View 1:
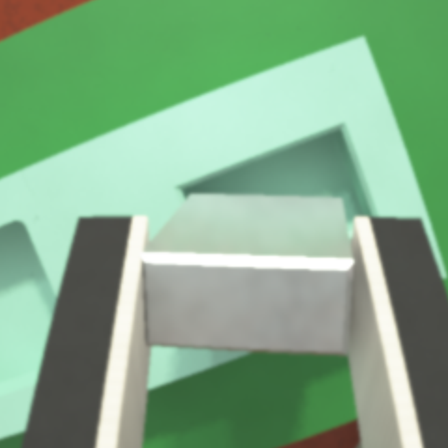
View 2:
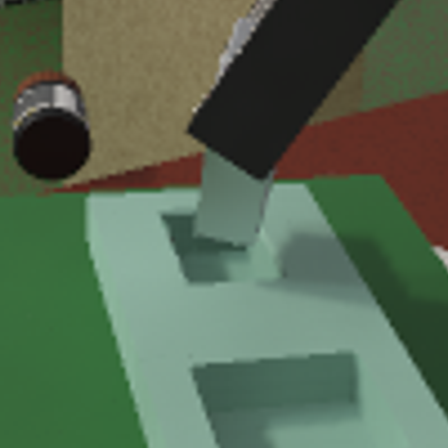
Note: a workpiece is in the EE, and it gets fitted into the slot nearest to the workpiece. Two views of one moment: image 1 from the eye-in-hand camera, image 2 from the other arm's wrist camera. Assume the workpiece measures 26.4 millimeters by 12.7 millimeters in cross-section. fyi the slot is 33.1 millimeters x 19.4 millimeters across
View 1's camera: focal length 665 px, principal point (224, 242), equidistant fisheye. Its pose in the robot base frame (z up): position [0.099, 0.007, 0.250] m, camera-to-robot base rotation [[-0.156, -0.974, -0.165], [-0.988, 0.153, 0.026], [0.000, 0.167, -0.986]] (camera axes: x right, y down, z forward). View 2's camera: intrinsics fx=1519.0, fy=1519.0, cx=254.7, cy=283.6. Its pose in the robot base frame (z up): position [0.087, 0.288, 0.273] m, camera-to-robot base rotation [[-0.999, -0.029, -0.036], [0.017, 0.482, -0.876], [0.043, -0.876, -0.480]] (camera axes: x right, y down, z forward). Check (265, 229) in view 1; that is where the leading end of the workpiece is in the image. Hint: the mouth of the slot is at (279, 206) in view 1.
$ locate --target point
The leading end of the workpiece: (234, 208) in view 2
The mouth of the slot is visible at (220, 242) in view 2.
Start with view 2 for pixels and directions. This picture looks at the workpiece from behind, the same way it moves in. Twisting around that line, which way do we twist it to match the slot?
Counterclockwise.
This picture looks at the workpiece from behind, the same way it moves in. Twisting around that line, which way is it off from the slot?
Clockwise.
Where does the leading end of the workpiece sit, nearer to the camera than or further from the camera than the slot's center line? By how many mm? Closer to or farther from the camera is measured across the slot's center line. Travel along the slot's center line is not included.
4 mm nearer
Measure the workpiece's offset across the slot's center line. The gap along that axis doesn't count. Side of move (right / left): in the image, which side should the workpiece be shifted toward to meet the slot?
Left
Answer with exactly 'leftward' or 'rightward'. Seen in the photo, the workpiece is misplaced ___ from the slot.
rightward
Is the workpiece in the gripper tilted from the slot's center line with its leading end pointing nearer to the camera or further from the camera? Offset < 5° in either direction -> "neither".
further
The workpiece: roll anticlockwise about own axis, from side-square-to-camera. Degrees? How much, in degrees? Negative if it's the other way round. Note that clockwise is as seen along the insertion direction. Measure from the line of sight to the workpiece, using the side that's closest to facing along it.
-4.4
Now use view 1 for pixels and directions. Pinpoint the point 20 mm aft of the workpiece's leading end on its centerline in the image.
(256, 264)
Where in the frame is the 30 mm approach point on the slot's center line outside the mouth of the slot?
(296, 229)
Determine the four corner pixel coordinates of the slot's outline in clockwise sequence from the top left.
(180, 189), (342, 128), (375, 222), (217, 282)
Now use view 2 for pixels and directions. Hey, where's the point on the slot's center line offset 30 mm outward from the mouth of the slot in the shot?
(225, 112)
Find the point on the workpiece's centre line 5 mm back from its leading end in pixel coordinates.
(237, 188)
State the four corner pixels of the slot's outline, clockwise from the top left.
(162, 211), (247, 206), (283, 275), (191, 282)
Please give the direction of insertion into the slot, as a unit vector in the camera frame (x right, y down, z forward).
[-0.04, 0.88, 0.48]
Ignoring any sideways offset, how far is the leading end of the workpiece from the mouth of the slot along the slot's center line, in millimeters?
10 mm
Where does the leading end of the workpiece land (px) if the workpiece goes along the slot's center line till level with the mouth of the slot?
(232, 251)
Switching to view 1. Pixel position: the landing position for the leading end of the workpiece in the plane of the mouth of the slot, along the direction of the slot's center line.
(262, 221)
